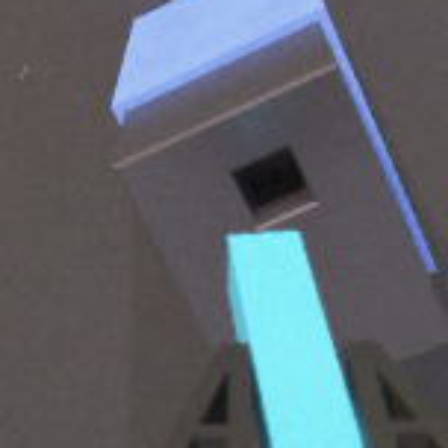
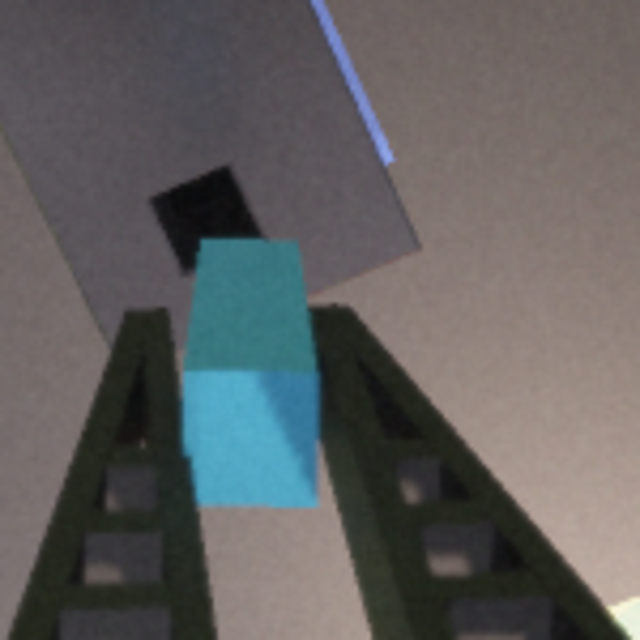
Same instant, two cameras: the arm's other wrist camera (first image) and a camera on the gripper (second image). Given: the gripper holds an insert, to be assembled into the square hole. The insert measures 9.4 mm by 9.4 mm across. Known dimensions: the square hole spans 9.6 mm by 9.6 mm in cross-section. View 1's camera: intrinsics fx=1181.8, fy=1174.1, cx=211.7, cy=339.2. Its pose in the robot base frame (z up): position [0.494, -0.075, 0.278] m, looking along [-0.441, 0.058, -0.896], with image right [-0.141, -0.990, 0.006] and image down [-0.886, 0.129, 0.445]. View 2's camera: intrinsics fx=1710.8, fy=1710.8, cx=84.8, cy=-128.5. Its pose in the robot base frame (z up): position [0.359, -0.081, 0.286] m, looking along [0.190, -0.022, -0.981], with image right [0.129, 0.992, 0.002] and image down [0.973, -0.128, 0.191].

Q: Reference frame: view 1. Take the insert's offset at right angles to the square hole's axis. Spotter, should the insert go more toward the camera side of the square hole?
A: Yes
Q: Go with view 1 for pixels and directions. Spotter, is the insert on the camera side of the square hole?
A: No
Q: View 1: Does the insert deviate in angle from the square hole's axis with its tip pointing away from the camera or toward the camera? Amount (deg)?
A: 13° toward
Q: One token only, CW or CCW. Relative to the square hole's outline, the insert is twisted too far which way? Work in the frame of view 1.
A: CW
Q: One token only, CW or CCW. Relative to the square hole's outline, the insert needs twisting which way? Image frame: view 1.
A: CCW
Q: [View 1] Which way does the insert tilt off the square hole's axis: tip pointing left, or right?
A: Left
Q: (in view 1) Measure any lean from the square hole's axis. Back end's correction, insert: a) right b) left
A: b
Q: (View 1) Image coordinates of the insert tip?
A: x=262, y=262
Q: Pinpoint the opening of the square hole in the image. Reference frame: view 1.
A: x=273, y=188
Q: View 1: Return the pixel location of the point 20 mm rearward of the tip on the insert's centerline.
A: x=285, y=354
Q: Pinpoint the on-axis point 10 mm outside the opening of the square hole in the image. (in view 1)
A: x=276, y=211
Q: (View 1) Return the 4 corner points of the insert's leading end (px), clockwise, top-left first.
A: x=228, y=235, x=298, y=230, x=296, y=287, x=228, y=292
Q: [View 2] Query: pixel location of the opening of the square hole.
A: x=205, y=220
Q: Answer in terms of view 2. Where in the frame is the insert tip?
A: x=249, y=288
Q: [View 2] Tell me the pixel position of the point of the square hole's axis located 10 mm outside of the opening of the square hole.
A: x=212, y=257
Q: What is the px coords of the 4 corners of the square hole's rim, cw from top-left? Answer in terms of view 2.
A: x=148, y=200, x=228, y=165, x=263, y=240, x=183, y=274
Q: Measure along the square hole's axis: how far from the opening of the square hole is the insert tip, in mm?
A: 23.1 mm
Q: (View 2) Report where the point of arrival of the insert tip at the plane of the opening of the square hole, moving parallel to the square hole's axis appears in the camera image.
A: x=229, y=198
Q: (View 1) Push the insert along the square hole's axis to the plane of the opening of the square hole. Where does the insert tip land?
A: x=256, y=204
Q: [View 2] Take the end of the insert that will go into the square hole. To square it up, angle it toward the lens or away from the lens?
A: Toward the lens
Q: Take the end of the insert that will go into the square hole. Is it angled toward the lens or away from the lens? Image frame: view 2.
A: Away from the lens
